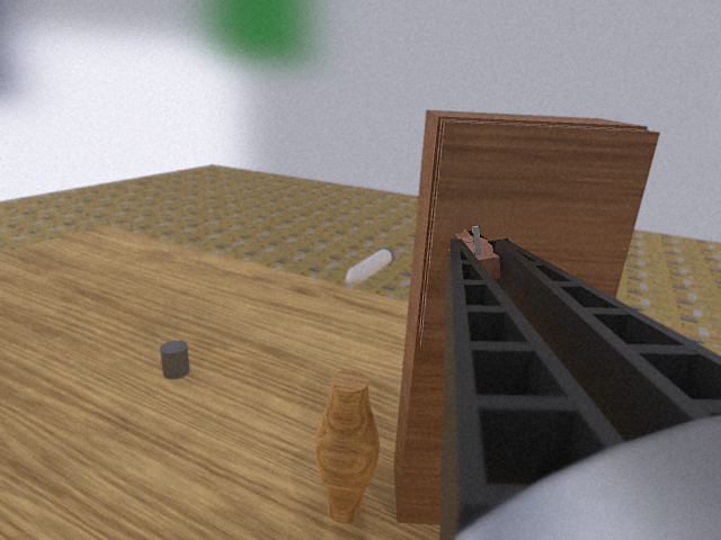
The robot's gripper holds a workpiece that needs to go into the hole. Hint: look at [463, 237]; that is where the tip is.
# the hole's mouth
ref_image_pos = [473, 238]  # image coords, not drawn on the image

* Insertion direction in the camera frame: [0.02, -0.37, 0.93]
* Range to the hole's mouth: 20.0 cm
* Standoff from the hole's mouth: 0.1 mm
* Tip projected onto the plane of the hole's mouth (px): [463, 237]
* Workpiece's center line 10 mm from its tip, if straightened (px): [468, 245]
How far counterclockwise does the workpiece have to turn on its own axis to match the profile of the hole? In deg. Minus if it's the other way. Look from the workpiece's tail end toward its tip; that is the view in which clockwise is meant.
-13
